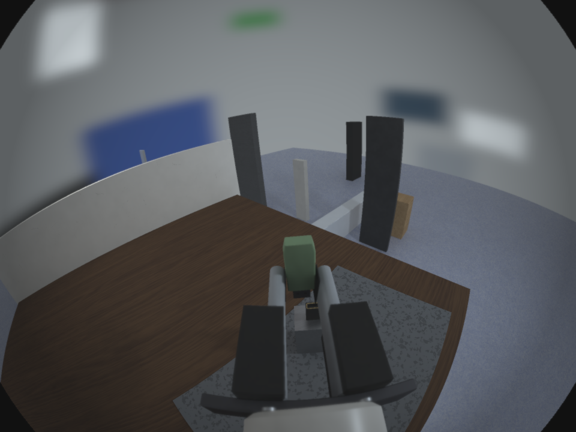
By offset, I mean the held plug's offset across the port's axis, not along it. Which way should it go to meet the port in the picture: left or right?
Right

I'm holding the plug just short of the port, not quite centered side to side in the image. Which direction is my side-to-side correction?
Rightward.

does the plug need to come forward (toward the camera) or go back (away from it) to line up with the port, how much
back, 25 mm

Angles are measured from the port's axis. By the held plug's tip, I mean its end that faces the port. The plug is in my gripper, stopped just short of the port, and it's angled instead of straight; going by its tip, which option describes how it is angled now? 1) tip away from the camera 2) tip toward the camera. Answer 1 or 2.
1

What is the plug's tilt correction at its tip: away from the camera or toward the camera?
The tip needs 5.2° toward the camera.

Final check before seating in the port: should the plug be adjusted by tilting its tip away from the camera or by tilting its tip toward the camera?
It should be adjusted by tilting its tip 5.2° toward the camera.
